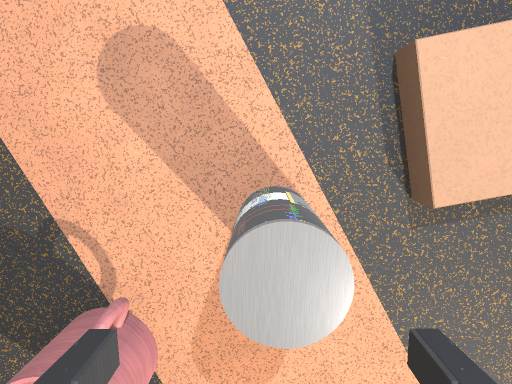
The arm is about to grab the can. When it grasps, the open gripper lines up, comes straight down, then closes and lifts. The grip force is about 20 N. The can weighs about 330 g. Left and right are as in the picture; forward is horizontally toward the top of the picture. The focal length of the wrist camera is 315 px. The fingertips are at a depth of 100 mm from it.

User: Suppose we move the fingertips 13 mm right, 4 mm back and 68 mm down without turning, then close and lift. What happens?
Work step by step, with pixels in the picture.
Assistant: Open fingertips: (200, 272) and (372, 272)
Their height above the table: 107 mm
Way in: clear.
The fingers overlap it by 15 mm from their tips.
Width at the pads: 65 mm
Once gripped, the pads press on it head-on.
Weight: about 330 g
Center of mass: (279, 246), 1 mm horizontally from the middle of where it's gripped
The pads can hold that.
Answer: It's held firmly, and lifts cleanly.
